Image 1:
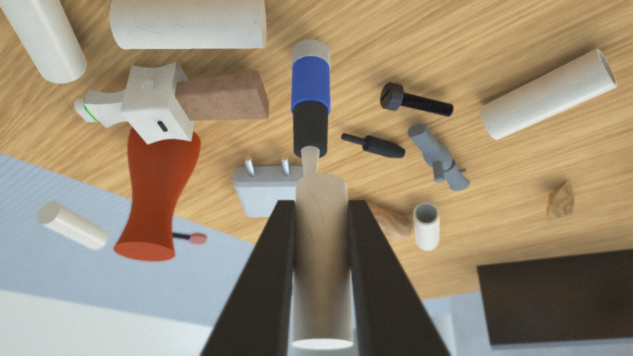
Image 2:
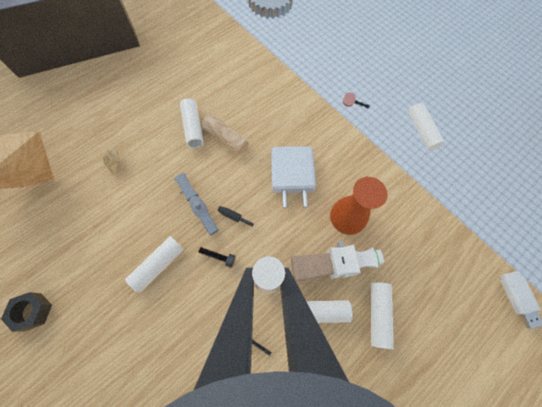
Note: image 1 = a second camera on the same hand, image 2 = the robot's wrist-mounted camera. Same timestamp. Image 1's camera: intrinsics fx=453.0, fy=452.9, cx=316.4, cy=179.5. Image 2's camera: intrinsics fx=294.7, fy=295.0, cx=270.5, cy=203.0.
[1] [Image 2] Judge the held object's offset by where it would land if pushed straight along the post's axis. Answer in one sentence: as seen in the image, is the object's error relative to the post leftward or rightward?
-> Its error is leftward.
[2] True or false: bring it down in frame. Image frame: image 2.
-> False
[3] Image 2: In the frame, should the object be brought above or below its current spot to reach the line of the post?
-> Above
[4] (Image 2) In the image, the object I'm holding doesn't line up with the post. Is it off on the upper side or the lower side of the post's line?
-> lower
